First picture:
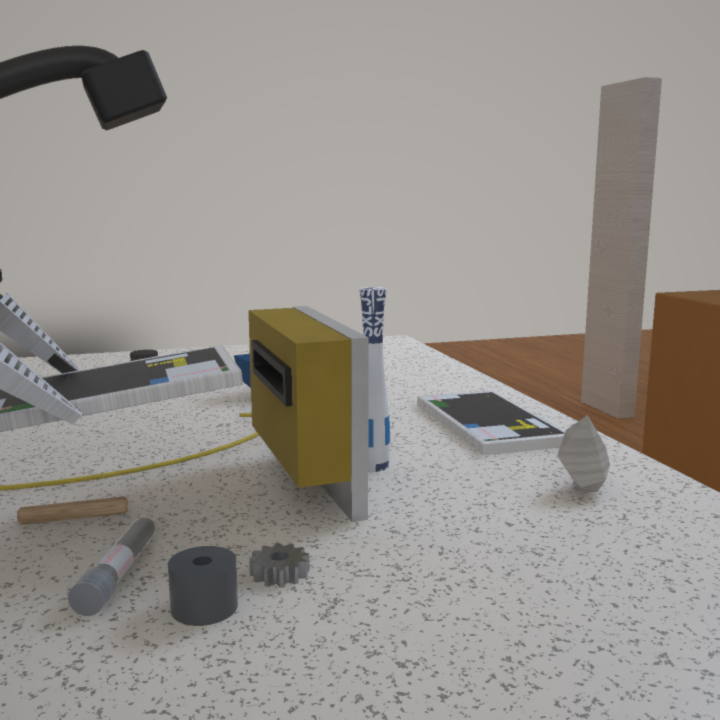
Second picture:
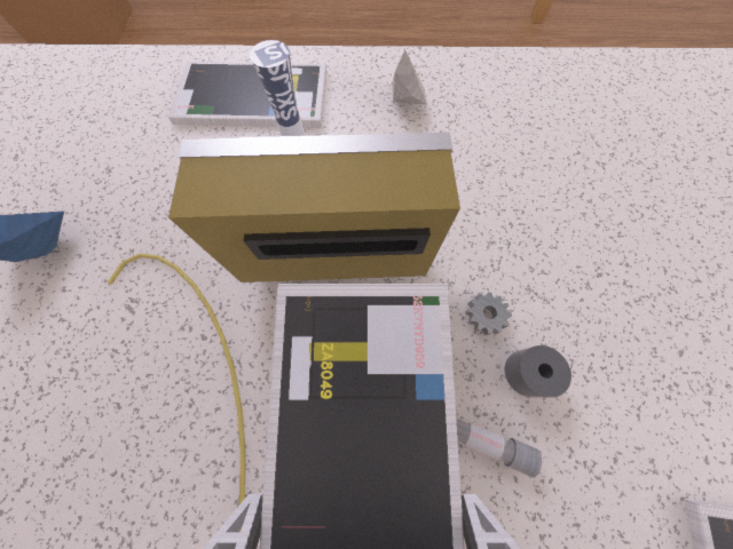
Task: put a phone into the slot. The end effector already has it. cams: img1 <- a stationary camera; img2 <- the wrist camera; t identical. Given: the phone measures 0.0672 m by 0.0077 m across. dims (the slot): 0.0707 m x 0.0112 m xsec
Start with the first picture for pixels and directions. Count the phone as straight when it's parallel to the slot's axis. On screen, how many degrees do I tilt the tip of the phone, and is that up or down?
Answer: 6°, down
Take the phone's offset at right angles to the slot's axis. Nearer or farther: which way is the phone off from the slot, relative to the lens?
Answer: Nearer
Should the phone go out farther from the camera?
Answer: Yes
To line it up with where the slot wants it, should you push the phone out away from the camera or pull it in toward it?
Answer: Push out
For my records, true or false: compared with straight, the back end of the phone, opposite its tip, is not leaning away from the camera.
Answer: False
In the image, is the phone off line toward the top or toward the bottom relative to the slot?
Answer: Toward the top
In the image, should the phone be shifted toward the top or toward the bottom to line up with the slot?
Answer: Toward the bottom
